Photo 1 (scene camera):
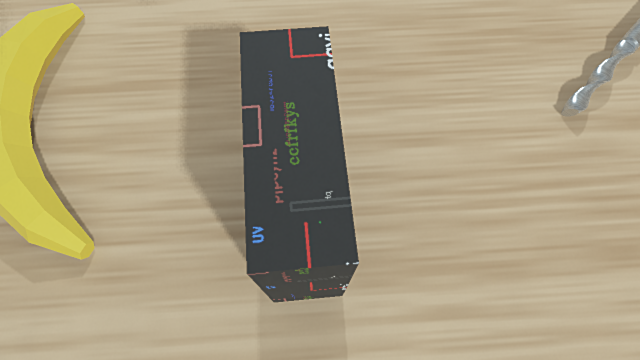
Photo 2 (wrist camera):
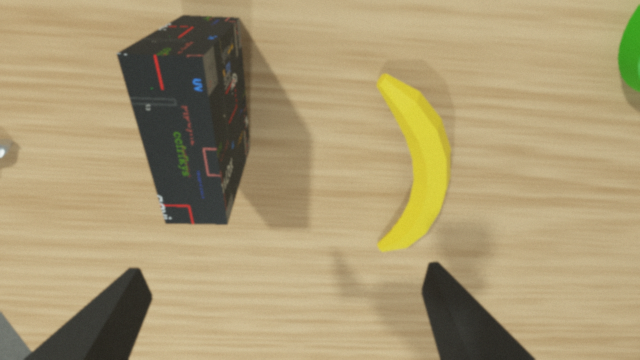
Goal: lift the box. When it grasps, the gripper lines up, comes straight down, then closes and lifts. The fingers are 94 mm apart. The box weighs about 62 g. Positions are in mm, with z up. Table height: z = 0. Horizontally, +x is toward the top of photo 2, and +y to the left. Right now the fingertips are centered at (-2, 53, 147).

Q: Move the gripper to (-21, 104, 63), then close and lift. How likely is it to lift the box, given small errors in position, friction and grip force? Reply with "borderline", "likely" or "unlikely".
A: likely
